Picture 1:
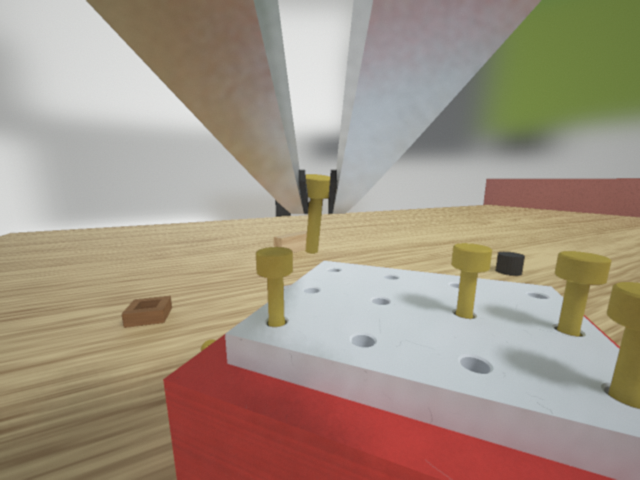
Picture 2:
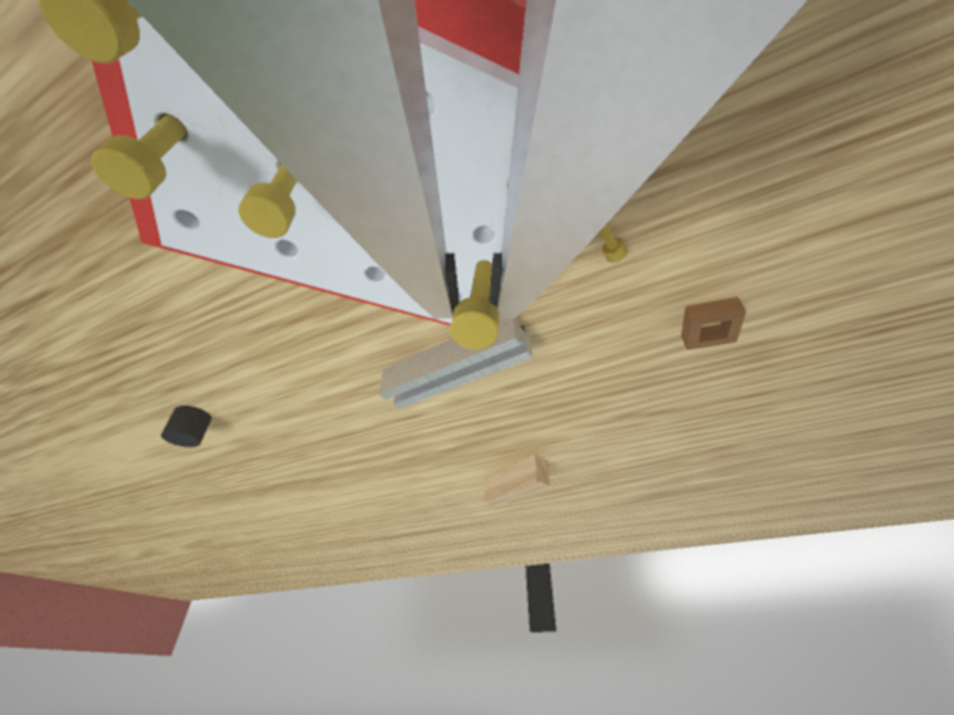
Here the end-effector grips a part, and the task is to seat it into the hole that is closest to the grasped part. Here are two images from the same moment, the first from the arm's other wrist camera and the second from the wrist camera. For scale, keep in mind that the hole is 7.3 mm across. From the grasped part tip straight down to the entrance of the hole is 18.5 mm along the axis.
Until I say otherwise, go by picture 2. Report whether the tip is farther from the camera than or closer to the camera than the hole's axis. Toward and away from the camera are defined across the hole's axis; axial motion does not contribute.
closer
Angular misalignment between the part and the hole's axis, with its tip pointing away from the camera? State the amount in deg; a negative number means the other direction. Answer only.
+9
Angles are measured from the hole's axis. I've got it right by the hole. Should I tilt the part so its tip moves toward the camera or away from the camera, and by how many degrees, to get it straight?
Tip toward the camera, 9°
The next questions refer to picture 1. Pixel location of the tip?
(311, 251)
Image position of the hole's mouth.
(311, 289)
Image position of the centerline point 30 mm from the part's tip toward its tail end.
(317, 182)
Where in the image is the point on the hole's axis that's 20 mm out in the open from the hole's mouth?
(311, 247)
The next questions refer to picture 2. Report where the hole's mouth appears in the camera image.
(483, 235)
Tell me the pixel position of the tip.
(484, 267)
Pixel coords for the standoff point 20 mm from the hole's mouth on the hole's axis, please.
(484, 274)
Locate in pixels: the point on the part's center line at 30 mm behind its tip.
(474, 327)
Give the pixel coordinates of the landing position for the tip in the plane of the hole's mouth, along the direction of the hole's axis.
(483, 232)
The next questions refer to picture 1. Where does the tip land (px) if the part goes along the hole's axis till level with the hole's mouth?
(311, 290)
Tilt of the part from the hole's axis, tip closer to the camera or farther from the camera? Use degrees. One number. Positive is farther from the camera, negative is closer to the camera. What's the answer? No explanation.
+9
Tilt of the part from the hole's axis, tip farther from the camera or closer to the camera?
farther
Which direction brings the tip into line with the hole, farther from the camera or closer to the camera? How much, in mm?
farther, 1.4 mm
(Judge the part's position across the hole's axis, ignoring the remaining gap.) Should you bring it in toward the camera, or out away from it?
Out away from it
